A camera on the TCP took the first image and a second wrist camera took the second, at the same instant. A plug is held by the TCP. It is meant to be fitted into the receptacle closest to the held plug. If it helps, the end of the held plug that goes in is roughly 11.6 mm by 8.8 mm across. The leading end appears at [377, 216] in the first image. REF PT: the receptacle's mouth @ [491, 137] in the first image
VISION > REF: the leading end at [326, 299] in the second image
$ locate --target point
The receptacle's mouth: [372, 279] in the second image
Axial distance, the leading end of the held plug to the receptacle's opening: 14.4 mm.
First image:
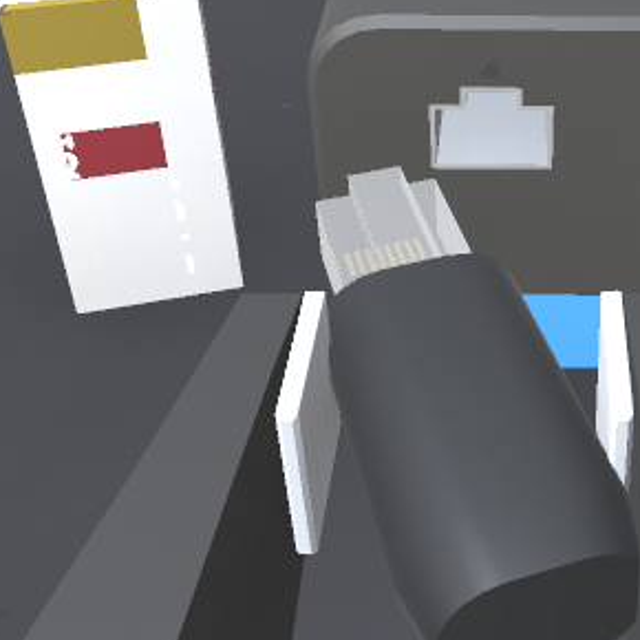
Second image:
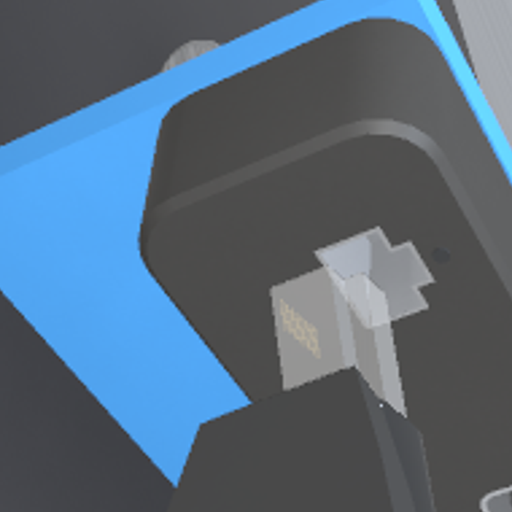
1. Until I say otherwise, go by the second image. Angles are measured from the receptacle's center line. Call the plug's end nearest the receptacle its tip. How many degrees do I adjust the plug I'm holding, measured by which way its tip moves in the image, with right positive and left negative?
9.6°
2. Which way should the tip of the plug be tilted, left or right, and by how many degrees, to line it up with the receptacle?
Right, 9.6 degrees
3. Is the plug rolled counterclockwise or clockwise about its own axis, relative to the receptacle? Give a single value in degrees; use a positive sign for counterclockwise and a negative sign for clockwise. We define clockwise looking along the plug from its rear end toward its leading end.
0.7
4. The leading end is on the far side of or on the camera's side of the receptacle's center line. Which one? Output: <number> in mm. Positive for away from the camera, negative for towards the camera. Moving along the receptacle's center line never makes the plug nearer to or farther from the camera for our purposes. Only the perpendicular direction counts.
-9.5
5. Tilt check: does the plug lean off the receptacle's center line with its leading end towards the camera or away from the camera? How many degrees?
Towards, 17.0°
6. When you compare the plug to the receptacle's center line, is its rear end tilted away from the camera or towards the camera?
Away
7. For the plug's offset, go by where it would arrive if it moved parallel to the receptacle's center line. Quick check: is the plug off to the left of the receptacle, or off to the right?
It's off to the left.
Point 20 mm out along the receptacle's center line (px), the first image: [486, 255]
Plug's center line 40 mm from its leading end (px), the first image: [509, 534]
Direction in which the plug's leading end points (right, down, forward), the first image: [-0.33, -0.52, 0.78]
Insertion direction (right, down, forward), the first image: [0.00, -0.56, 0.83]
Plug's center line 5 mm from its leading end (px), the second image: [332, 342]
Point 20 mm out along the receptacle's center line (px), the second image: [370, 406]
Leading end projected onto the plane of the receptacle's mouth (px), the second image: [330, 211]
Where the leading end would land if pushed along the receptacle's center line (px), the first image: [391, 134]
